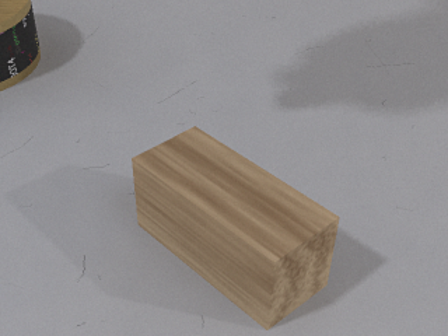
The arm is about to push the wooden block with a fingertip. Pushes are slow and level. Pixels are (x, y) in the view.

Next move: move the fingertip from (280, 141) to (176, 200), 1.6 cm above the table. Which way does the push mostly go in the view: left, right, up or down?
left

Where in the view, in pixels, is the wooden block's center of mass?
(228, 221)

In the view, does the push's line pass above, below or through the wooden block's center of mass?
Above it

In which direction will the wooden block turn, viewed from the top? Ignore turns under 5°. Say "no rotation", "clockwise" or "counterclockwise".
counterclockwise
